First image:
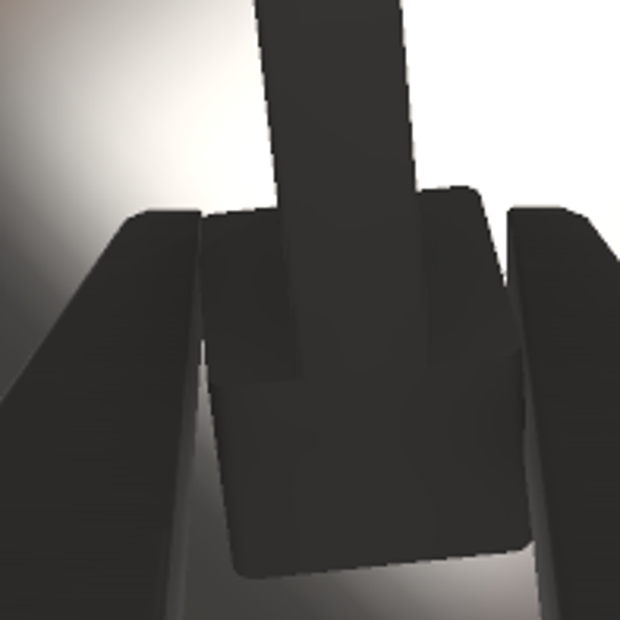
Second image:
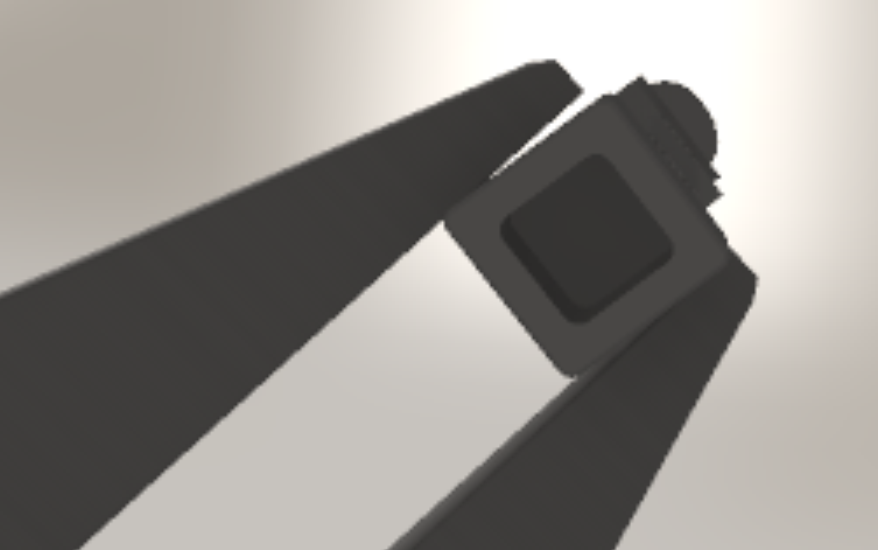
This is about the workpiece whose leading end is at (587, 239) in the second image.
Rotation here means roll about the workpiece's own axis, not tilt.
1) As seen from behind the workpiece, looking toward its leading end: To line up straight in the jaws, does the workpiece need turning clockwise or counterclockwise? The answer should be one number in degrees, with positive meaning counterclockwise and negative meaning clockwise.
-5

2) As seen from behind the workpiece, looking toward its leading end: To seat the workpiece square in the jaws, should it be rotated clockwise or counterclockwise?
clockwise

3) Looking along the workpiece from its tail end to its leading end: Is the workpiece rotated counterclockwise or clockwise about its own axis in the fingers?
counterclockwise

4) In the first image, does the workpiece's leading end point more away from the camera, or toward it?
away

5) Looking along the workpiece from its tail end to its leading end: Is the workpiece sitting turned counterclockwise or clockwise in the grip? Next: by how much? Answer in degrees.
5° counterclockwise
